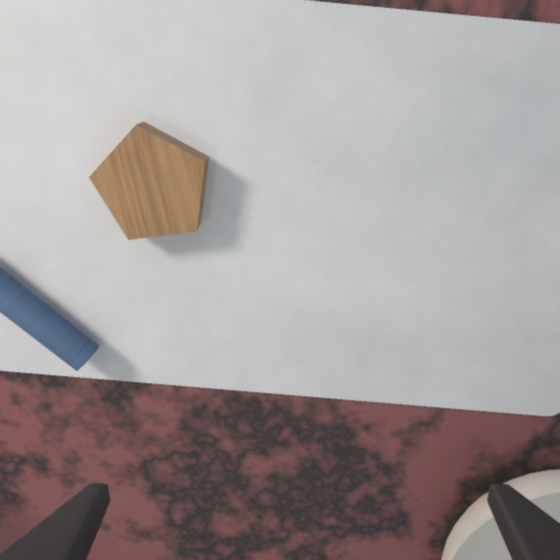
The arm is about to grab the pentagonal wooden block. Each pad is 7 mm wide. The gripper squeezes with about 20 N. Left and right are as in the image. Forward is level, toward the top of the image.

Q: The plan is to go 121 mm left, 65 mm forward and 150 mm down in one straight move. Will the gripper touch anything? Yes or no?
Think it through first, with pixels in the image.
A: Path of the gripper's tip: [296, 492] to [36, 132]
Height above the table: 184 mm to 34 mm
Nothing is in the way.
Answer: No
